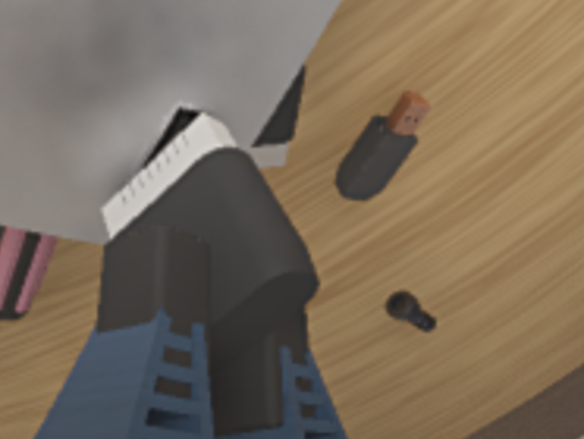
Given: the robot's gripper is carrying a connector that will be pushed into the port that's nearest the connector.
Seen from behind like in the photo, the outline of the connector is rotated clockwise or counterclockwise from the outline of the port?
clockwise
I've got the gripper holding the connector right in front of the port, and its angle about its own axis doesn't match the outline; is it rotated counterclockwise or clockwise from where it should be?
It's rotated 19° clockwise from where it should be.
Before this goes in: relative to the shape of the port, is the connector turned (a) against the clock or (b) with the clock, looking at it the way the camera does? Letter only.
b
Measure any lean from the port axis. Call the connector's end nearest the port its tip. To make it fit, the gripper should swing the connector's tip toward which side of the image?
Right
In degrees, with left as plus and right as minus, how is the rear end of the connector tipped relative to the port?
-3°
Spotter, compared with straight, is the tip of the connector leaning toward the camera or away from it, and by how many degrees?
Away from the camera, 3°
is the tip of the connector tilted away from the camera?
yes
